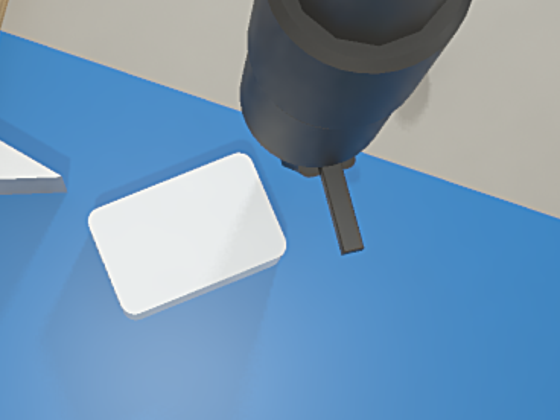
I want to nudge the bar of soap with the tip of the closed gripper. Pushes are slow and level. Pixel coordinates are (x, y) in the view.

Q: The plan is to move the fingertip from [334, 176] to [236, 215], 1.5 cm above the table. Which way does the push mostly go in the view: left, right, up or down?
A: left

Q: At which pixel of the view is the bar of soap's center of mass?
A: [186, 237]

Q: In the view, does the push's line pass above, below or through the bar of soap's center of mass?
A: Through it

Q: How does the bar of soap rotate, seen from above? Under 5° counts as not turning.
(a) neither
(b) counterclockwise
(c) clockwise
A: a
